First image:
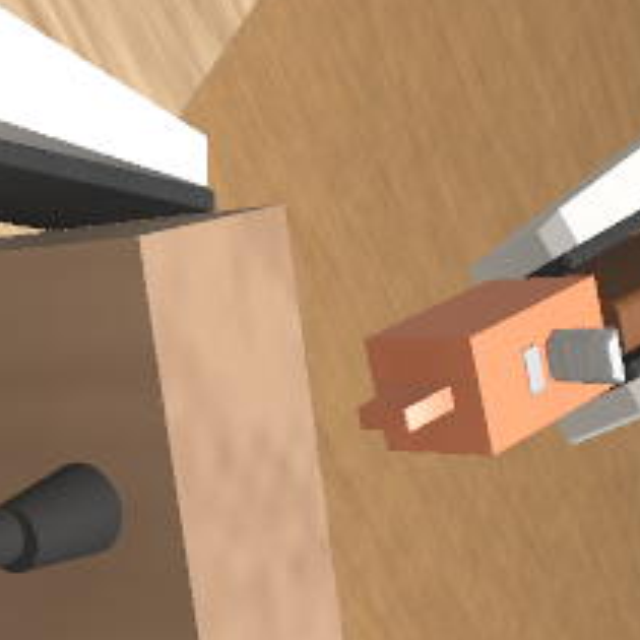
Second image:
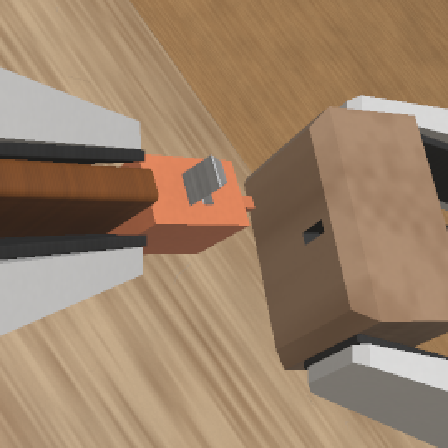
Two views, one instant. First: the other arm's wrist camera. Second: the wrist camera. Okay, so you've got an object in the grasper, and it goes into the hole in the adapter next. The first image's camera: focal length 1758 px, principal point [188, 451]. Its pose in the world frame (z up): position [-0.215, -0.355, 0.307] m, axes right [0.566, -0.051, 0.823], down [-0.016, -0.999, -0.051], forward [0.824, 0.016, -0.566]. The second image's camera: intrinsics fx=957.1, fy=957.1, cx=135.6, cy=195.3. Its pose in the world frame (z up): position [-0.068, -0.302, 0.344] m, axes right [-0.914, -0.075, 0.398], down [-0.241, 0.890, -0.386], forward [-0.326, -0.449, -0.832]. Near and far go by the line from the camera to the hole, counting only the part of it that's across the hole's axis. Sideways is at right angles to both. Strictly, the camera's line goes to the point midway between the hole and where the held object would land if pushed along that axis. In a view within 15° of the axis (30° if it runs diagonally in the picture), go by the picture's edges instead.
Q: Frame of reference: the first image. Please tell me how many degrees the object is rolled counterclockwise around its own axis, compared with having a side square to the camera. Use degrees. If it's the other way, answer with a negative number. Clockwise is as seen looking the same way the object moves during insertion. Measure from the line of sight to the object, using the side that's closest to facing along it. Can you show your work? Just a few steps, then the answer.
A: Across its tip, its midline runs from [380, 408] to [384, 431]
Square to the camera, that would run from [376, 409] to [388, 430]
So it's rolled about 22° counterclockwise
So: 22

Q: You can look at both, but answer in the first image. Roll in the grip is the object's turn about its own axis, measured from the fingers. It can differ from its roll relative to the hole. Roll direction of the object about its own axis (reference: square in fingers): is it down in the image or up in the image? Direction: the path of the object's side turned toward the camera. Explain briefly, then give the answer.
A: Across its tip, its midline runs from [380, 408] to [384, 431]
Square in the fingers, that would run from [376, 409] to [388, 430]
So it's rolled about 22° down in the image
So: Down

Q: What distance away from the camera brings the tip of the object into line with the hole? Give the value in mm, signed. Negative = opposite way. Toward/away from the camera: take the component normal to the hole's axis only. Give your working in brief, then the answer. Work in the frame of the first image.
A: The first image: tip at [382, 420], hole at [246, 439]
The second image: tip at [242, 209], hole at [313, 232]
Let g be the gap along the axis, d the offset away from the first image's camera, and s the offset downward in the first image
s ≈ 2.3 mm
In the first image it looks 8.4 mm out along the axis: 0.56 g - 0.83 d + 0.02 s = 8.4
In the second image it looks 8.3 mm out along the axis: 0.82 g + 0.57 d + 0.05 s = 8.3
Solving: g = 11.6 mm, d = -2.3 mm
So: 2.3

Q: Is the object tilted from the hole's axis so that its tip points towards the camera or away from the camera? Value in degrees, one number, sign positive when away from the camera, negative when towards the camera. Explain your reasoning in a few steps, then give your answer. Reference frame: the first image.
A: Tip at [382, 420]
20 mm back along its center line: [563, 324]
If it were straight, that would be at [509, 361]
The difference has a component of 68.5 px towards the camera
At about 13.03 px/mm, that's 68.5 / 13.03 = 5.3 mm
Its rear end leans asin(5.3 / 20) = 15° that way, so its tip points away from the camera
So: 15

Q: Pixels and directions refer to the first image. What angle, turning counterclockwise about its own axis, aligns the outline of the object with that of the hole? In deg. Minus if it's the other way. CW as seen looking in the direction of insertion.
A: 1
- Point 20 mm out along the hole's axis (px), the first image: [400, 374]
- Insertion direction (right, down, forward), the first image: [-0.55, 0.23, -0.81]
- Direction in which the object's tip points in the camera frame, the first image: [-0.70, 0.34, -0.62]
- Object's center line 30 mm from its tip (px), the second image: [29, 202]
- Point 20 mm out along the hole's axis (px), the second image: [169, 226]
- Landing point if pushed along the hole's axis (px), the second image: [323, 213]
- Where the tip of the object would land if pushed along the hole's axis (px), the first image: [290, 462]
